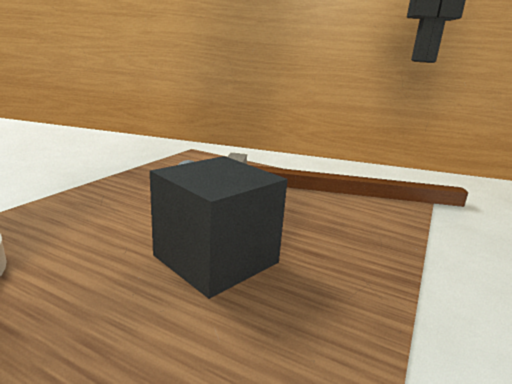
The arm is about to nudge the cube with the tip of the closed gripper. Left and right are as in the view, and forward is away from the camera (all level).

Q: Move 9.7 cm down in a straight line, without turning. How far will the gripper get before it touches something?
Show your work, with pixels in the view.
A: Path of the gripper's tip: (423, 62) to (401, 158)
Height above the table: 13.8 cm to 4.1 cm
Nothing is in the way.
Answer: All the way
